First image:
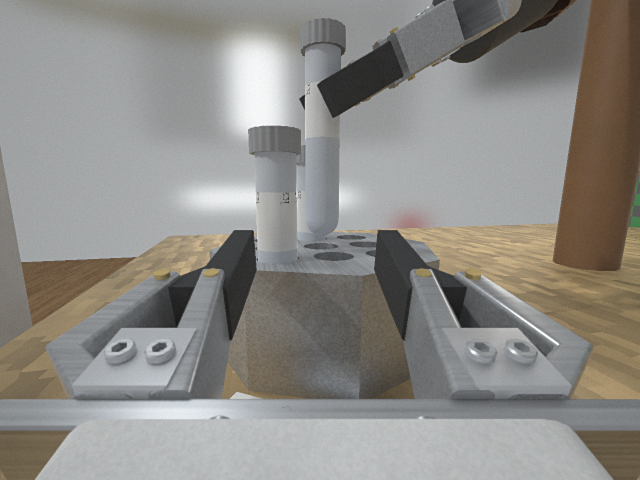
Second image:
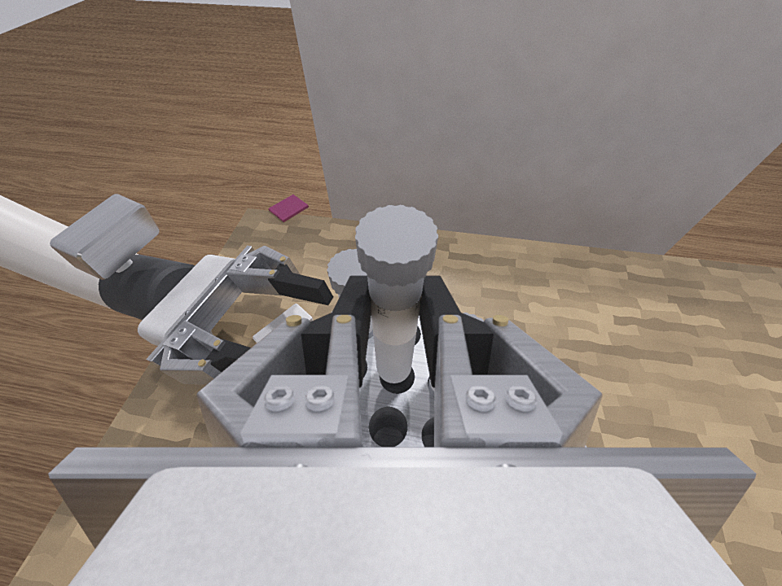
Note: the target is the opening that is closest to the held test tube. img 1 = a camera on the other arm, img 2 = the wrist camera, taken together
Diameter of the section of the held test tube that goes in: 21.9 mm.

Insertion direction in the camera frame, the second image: [0.00, 0.57, 0.82]
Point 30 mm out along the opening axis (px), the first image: (321, 201)
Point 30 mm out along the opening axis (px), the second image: (397, 357)
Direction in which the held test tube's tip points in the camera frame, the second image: [0.00, 0.57, 0.82]
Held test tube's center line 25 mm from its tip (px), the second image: (394, 355)
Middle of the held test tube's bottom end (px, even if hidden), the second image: (393, 371)
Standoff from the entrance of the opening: 8 mm
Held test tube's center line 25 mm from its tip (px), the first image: (322, 197)
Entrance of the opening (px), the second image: (397, 375)
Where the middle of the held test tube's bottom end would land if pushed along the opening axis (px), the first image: (322, 246)
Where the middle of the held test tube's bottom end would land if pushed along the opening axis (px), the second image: (393, 375)
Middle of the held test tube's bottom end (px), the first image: (322, 235)
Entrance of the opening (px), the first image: (321, 246)
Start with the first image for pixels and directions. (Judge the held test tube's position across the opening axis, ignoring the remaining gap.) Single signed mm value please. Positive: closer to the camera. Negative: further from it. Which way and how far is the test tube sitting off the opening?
2
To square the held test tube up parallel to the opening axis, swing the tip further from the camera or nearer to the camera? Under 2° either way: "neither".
neither
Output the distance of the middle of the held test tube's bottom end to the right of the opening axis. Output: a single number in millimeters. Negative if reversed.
+1
